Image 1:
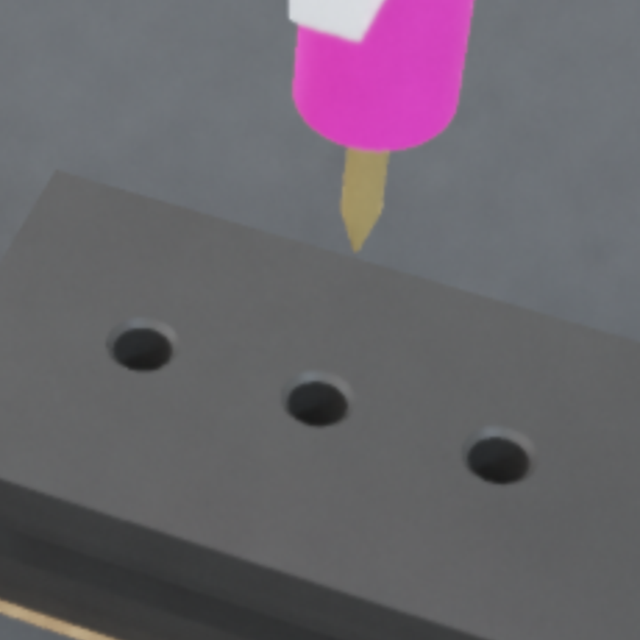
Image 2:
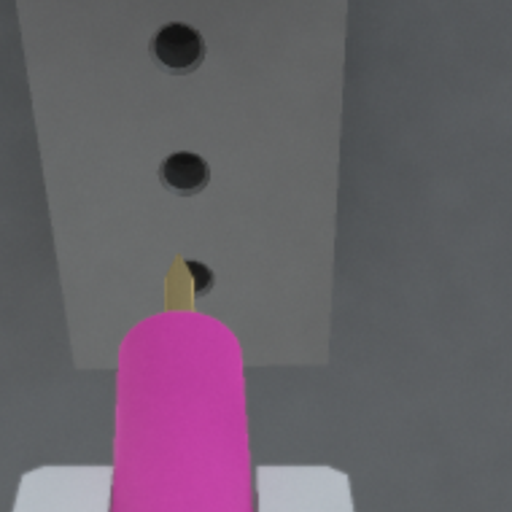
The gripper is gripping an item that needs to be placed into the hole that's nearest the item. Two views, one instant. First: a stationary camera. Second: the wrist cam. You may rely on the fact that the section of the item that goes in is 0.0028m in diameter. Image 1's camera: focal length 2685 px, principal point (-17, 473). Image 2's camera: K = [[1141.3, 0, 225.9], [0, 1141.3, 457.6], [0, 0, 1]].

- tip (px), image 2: (178, 255)
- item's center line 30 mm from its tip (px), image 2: (182, 482)
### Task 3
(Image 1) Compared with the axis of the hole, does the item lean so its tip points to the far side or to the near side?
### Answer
far side
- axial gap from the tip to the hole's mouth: 16.4 mm
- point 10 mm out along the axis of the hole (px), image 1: (329, 307)
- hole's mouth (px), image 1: (318, 398)
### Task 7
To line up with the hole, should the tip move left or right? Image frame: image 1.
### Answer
left
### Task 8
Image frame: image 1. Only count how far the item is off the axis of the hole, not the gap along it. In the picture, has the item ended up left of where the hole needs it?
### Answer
No
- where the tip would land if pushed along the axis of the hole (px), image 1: (334, 403)
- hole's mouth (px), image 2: (184, 174)
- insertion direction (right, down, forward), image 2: [0.00, -0.72, 0.69]
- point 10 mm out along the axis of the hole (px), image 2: (181, 228)
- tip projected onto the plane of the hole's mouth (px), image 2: (182, 163)
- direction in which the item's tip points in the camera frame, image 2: [-0.04, -0.72, 0.69]
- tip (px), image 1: (355, 249)
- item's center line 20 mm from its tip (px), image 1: (381, 39)
